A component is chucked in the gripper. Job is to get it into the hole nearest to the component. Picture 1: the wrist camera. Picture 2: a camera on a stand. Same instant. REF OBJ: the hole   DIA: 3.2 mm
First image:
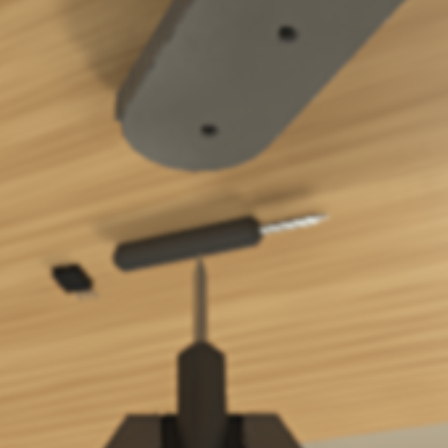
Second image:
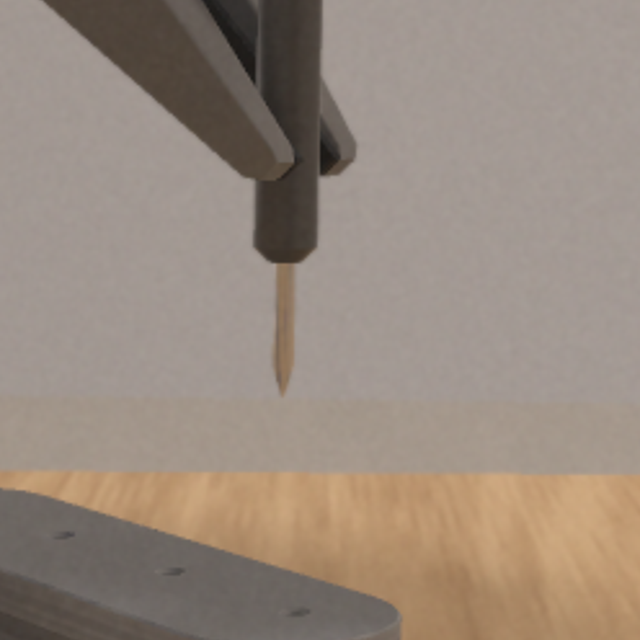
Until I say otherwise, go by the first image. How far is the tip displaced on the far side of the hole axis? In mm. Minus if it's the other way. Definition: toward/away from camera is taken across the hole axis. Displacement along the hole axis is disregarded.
-2.1
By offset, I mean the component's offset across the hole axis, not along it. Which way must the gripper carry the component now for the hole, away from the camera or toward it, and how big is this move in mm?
Away from the camera, 2.1 mm.
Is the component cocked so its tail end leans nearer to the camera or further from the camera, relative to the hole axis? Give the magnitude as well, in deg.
nearer, 1.4°
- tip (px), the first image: [199, 254]
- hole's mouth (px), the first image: [208, 131]
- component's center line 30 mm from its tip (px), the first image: [201, 412]
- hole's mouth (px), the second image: [295, 611]
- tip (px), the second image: [282, 397]
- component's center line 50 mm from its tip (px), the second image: [290, 25]
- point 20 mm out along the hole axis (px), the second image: [301, 464]
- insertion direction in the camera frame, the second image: [-0.04, 1.00, 0.01]
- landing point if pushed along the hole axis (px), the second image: [273, 613]
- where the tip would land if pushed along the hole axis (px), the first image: [198, 125]
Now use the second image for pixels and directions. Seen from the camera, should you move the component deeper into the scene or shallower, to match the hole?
Deeper
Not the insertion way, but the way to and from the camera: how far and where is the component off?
0.9 mm too close to the camera
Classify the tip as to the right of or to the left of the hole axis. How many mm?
left, 2.8 mm
